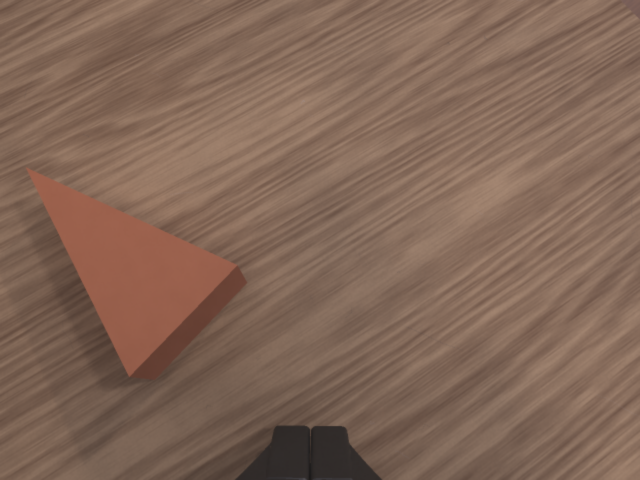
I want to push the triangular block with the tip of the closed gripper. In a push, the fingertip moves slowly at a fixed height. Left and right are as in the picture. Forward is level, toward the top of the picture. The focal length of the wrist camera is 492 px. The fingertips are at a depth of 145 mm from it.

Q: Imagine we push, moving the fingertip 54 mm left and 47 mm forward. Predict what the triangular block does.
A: It slides, and turns clockwise by about 20° (seen from above).

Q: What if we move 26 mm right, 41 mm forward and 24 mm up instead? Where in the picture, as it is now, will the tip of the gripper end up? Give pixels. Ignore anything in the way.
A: [404, 302]

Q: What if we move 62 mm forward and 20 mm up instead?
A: [311, 232]
